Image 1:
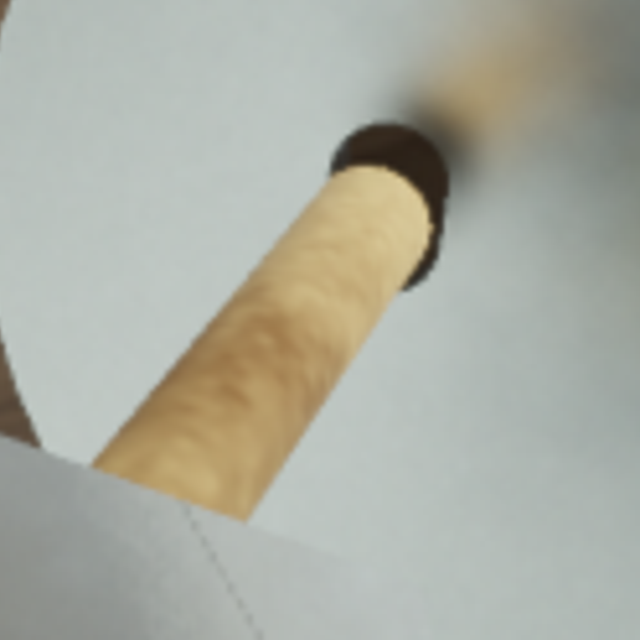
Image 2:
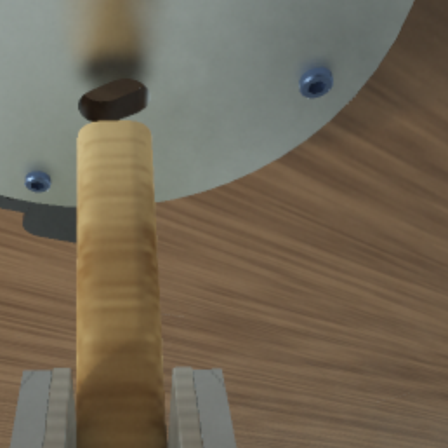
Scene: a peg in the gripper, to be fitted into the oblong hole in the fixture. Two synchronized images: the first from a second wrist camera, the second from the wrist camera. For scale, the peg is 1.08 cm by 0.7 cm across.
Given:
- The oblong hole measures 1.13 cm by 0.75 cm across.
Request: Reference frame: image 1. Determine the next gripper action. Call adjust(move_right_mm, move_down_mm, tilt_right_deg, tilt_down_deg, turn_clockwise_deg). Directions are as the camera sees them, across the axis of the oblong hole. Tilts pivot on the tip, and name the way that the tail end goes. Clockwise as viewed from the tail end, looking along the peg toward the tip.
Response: adjust(0.2, 0.0, 0, -1, -28)

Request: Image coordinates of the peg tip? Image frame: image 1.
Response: (352,247)

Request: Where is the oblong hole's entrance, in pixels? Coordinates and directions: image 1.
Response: (384,210)

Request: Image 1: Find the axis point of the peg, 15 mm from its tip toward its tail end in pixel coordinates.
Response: (271,355)

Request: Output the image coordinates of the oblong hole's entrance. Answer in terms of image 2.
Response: (113,102)

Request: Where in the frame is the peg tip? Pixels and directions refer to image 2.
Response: (114,137)

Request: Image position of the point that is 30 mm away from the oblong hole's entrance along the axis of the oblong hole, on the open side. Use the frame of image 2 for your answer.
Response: (115,283)

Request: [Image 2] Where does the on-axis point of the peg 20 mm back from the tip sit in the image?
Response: (117,259)

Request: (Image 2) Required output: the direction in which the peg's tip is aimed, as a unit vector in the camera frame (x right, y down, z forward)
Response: [-0.01, -0.93, 0.37]

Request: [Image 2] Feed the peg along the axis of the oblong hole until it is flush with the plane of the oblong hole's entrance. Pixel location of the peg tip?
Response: (114,103)

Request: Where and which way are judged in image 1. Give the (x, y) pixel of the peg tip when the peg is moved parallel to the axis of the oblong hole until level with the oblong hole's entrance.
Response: (381,209)
